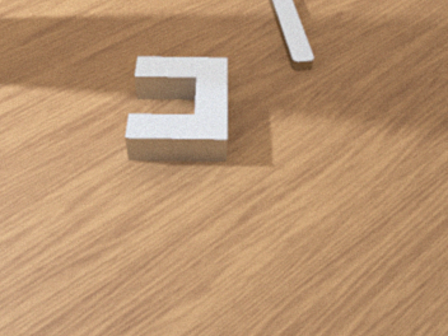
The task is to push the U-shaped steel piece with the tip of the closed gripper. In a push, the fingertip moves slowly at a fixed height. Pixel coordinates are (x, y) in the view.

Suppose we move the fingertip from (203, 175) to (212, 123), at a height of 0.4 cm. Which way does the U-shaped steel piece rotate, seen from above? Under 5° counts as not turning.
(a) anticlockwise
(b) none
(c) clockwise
a
